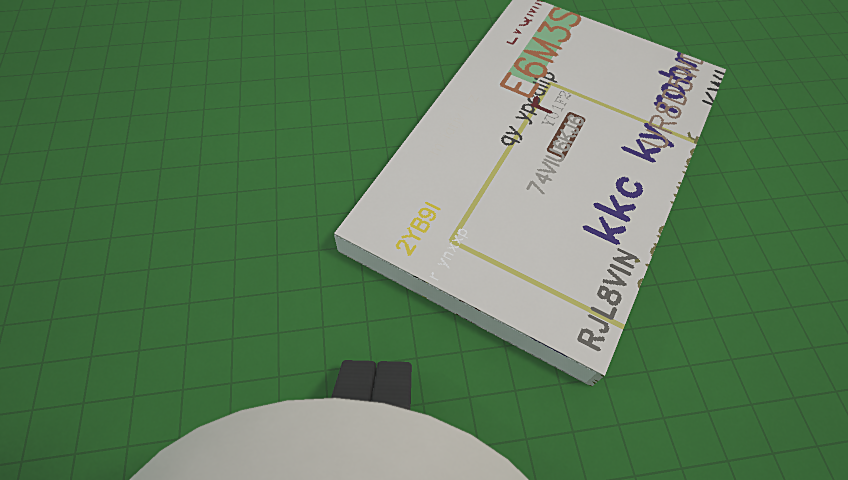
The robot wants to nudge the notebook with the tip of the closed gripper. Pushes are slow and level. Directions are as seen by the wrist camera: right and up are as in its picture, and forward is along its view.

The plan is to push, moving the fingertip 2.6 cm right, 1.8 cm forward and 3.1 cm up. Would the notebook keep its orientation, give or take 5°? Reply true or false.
true
